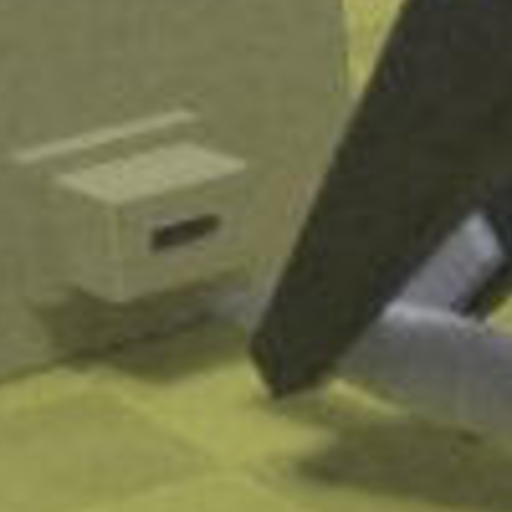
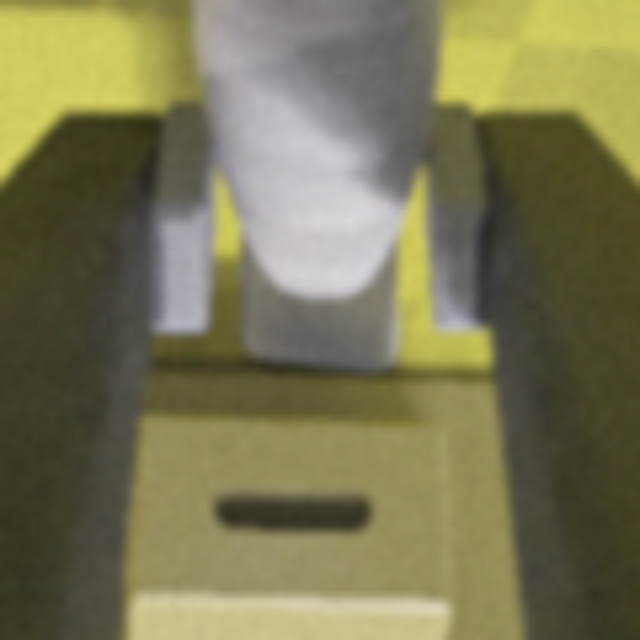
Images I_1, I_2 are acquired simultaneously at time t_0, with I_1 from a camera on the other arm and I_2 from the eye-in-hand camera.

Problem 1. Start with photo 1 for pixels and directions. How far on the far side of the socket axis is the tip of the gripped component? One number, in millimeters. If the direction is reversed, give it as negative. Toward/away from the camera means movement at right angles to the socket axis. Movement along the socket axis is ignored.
+1.6
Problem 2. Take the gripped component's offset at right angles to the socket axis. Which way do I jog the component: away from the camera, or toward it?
toward
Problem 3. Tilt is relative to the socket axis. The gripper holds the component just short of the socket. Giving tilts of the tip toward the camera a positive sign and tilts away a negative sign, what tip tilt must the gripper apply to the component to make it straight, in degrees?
-3°
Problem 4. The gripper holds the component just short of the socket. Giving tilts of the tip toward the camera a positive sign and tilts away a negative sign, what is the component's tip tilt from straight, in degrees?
+3°
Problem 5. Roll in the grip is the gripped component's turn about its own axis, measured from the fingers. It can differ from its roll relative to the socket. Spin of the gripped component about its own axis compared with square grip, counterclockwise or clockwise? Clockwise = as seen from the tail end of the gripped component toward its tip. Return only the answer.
clockwise
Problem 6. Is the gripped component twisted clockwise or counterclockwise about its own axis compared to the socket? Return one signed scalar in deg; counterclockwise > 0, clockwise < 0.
-8
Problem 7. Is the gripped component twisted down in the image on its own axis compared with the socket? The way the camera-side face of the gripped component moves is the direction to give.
no
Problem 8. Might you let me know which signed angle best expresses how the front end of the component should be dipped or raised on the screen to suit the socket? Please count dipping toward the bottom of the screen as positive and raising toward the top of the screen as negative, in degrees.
-2°
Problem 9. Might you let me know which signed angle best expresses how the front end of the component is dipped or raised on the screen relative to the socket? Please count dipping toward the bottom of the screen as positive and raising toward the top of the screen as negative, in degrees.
+2°
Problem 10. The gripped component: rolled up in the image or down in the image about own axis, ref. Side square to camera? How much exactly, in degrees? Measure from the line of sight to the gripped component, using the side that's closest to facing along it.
down, 22°
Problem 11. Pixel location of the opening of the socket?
(186, 234)
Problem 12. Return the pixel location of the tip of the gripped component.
(236, 300)
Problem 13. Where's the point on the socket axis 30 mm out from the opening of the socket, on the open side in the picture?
(377, 305)
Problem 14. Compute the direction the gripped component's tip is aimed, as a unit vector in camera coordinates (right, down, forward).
[-0.59, -0.30, 0.75]
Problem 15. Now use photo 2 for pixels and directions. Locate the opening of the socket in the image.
(293, 509)
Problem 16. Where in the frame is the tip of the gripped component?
(319, 348)
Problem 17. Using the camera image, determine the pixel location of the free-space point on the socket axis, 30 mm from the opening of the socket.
(341, 214)
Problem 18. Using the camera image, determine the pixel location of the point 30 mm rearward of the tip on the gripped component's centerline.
(319, 12)
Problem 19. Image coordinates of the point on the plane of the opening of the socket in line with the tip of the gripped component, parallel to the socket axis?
(306, 427)
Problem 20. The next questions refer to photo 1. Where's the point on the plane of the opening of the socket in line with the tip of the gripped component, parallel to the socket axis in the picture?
(185, 280)
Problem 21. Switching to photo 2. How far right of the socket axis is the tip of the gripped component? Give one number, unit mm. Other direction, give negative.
0.0
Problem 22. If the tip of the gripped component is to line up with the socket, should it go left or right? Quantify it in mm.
0.0 mm
